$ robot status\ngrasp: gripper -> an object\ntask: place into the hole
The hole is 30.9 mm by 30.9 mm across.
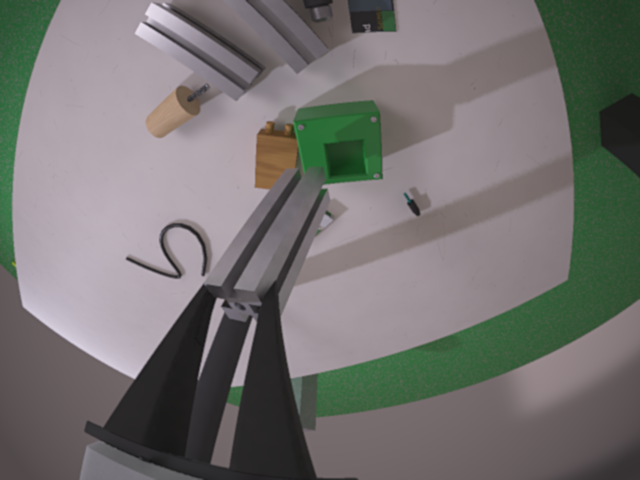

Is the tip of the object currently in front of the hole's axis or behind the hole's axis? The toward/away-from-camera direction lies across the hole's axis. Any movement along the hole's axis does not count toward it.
Behind
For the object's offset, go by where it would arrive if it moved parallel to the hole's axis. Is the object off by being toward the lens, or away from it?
Away from the lens, 10.7 mm.
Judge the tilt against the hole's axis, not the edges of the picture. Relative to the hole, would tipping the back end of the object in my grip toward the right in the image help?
Yes
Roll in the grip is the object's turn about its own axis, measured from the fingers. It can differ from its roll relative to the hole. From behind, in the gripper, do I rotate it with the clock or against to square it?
with
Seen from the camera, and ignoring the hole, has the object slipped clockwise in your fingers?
No
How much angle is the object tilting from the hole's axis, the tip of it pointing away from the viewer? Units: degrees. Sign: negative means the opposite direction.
0
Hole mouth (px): [346, 159]
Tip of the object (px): [308, 184]
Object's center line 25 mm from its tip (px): [297, 203]
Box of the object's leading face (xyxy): [285, 166, 330, 201]
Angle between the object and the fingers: 14°
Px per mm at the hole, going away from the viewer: 1.1
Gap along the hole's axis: 23.8 mm
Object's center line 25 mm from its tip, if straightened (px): [305, 203]
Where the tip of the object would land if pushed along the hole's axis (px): [310, 170]
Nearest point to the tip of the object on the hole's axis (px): [348, 173]
